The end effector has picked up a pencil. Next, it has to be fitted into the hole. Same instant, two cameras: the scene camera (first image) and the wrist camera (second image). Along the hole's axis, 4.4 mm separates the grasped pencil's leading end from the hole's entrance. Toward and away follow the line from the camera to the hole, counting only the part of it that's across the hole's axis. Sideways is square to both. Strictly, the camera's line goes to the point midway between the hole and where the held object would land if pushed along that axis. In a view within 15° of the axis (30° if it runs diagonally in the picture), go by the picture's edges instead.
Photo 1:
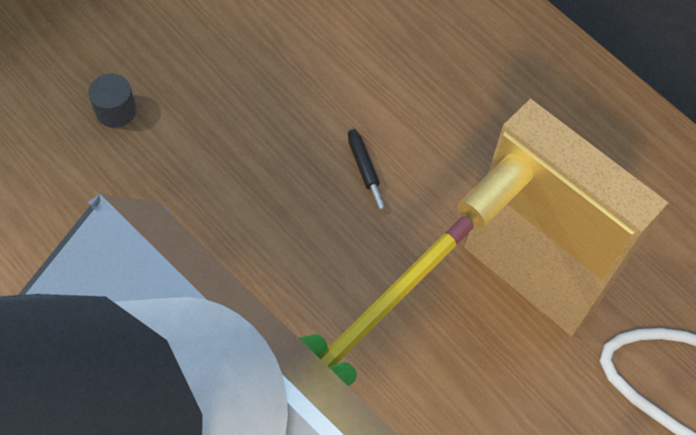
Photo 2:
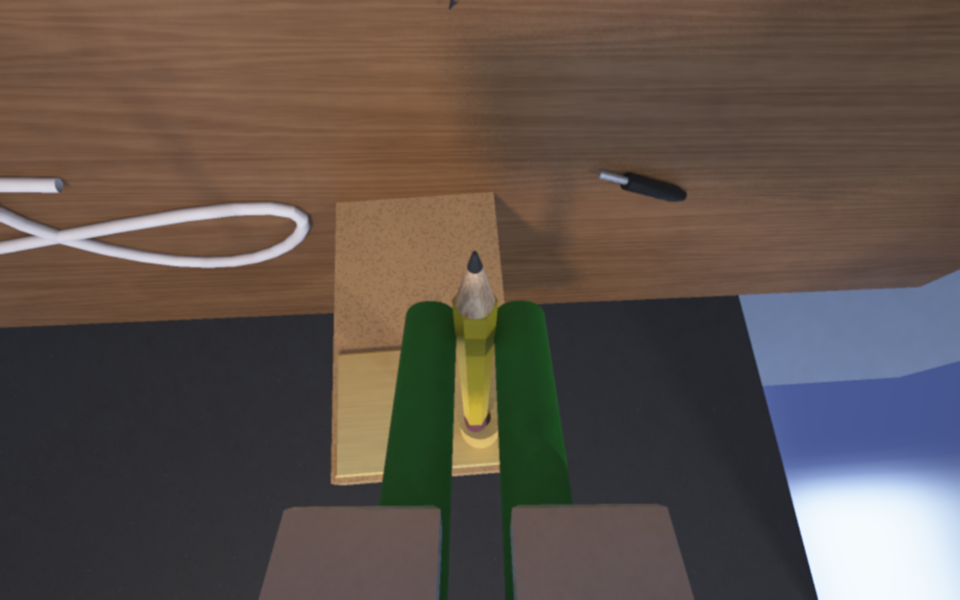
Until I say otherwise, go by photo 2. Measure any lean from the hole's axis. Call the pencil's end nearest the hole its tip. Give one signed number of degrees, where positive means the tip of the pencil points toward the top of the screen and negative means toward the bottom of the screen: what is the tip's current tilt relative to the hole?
-3

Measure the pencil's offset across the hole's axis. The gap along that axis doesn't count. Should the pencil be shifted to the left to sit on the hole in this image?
No

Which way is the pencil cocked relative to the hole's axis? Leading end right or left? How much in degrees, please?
1° left

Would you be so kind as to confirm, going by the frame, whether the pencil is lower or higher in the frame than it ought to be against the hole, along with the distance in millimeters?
Lower, 2.6 mm
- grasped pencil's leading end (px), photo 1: [468, 221]
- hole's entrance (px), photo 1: [471, 215]
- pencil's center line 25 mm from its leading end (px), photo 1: [434, 255]
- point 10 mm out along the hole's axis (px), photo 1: [457, 228]
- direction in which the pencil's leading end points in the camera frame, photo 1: [0.69, -0.65, 0.30]
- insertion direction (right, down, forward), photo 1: [0.68, -0.64, 0.35]
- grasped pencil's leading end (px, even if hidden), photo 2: [475, 421]
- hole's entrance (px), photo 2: [479, 416]
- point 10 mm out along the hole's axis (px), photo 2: [479, 412]
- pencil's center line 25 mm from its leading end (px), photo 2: [475, 408]
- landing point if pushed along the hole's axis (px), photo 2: [475, 423]
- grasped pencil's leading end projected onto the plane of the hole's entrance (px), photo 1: [474, 215]

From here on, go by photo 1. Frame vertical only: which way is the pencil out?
Toward the bottom

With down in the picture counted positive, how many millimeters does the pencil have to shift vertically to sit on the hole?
-1.2 mm
